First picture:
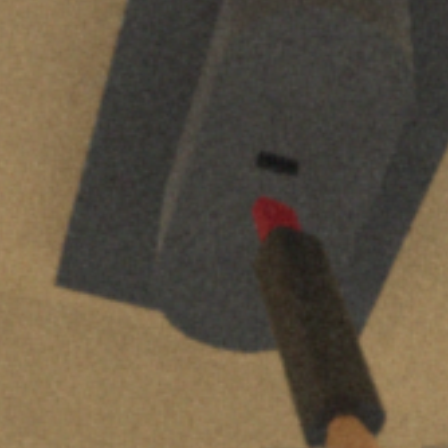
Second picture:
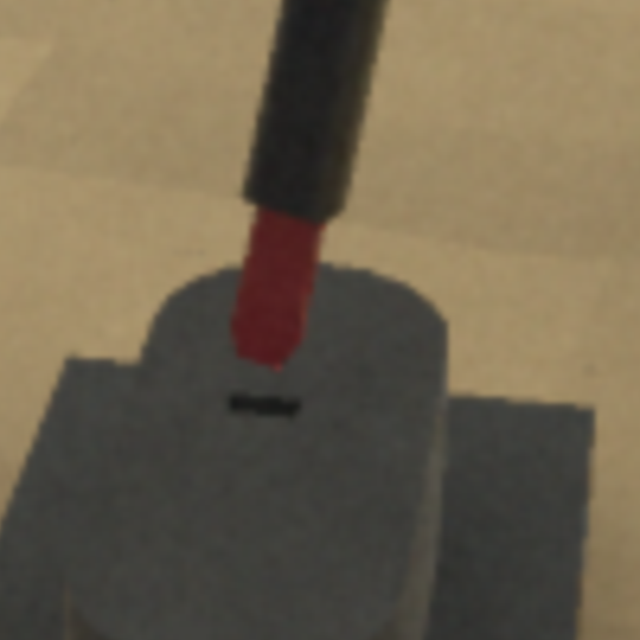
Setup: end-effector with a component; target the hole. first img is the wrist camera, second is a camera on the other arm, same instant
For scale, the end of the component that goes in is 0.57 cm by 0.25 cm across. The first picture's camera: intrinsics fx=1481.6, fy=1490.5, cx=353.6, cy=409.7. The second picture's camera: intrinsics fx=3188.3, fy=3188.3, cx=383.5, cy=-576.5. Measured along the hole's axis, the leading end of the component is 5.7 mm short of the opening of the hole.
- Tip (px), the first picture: (271,204)
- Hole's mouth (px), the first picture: (277,164)
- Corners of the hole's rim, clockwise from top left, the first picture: (259,150), (302,161), (296,178), (253,166)
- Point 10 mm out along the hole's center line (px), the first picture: (275,208)
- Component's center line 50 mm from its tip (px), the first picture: (345,427)
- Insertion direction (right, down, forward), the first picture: [-0.01, -0.70, 0.71]
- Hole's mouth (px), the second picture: (263,405)
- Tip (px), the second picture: (260,360)
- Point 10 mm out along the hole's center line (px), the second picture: (267,297)
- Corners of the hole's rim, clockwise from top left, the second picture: (230,393), (301,400), (296,418), (224,411)
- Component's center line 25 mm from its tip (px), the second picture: (321,66)
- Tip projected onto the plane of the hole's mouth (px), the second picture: (258,422)
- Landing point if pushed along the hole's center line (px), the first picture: (272,179)
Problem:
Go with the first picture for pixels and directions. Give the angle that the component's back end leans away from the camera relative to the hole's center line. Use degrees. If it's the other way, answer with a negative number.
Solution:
-8
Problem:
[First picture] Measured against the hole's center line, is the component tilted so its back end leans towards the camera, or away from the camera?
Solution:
Towards
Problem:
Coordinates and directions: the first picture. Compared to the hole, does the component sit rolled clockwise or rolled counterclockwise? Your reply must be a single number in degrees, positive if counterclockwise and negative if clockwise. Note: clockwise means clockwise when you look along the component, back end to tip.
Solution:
-10
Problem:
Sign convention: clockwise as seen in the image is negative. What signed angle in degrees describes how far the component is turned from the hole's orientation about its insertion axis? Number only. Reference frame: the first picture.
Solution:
-10
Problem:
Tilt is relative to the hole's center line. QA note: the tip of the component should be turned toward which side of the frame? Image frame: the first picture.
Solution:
Right
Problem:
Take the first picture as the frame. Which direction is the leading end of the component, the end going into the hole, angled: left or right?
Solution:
left
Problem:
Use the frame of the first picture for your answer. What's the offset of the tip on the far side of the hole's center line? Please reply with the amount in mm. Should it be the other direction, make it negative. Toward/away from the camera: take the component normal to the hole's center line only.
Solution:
3
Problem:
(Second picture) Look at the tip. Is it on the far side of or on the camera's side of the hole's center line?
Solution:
Camera's side
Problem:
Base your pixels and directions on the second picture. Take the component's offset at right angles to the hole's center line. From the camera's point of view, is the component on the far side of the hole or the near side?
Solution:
The near side
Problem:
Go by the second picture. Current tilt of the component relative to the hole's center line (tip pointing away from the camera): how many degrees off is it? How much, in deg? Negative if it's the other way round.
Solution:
-10
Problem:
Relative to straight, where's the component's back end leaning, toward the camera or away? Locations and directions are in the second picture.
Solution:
It's leaning away from the camera.
